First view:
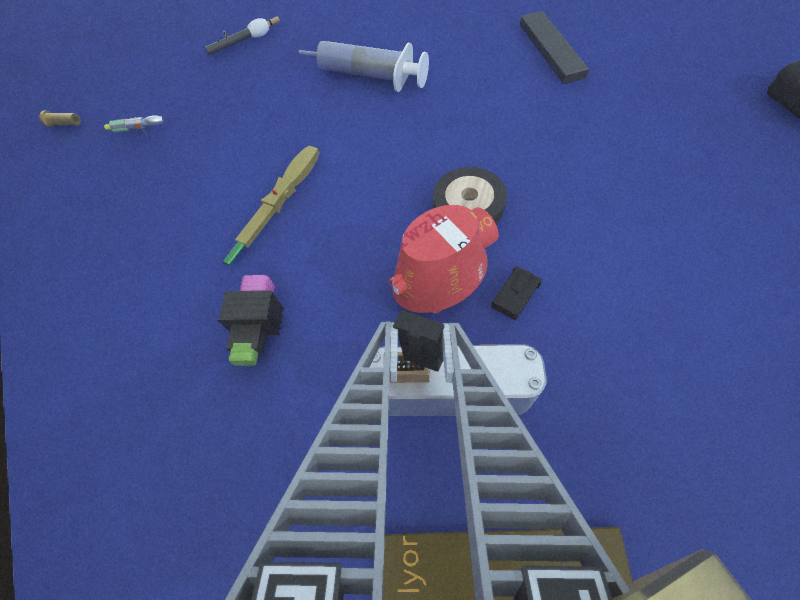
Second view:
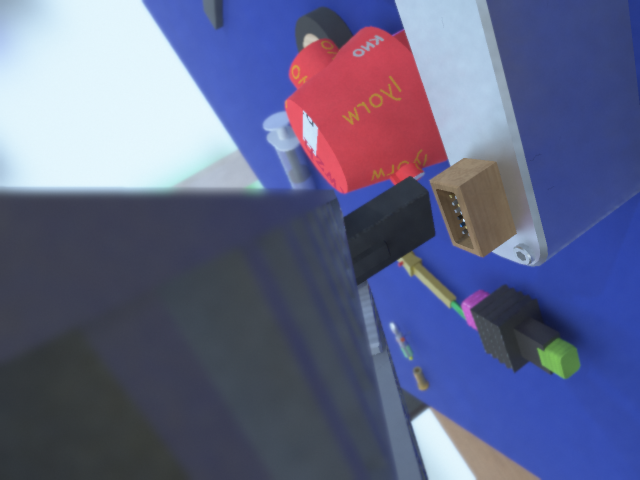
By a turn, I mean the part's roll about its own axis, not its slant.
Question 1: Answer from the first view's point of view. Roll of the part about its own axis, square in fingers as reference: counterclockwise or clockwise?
Clockwise
